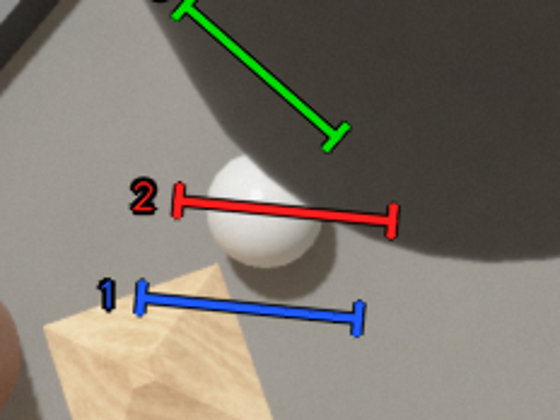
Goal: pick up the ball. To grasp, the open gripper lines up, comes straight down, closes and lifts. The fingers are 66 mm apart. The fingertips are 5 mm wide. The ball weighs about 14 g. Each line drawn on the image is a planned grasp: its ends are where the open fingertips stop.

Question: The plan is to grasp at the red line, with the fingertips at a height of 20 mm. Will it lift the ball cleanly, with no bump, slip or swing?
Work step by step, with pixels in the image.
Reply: Open fingertips: (178, 200) and (392, 221)
Way in: clear.
The fingers overlap it by 16 mm from their tips.
Width at the pads: 34 mm
Once gripped, the pads press on it about 10° from head-on.
Weight: about 14 g
Center of mass: (265, 209), 1 mm horizontally from the middle of where it's gripped
The pads can hold that.
Answer: Yes.
